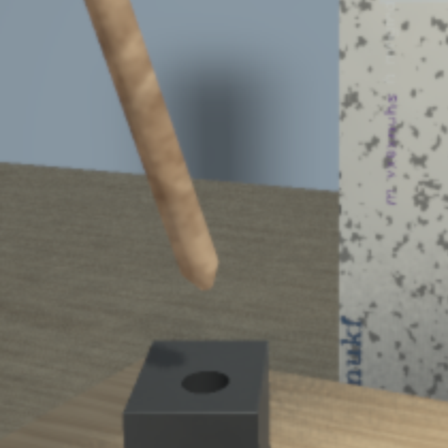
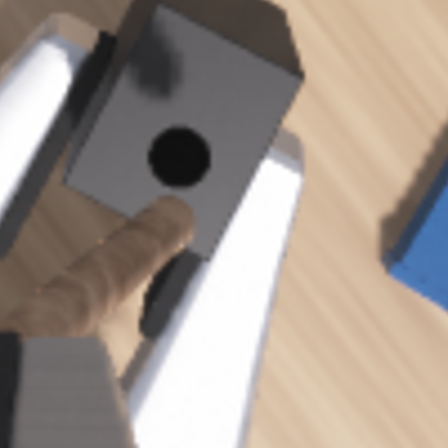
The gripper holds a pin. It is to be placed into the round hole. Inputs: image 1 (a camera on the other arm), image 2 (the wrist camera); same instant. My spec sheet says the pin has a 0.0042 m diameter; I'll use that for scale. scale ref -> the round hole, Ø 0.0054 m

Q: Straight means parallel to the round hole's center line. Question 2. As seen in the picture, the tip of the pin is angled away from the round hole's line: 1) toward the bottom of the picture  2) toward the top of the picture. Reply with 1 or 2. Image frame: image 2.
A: 1
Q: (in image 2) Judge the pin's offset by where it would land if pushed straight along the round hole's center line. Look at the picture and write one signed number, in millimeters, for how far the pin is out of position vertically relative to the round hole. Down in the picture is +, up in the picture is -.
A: +1.6 mm
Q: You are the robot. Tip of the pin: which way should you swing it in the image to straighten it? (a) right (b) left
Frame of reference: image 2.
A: b
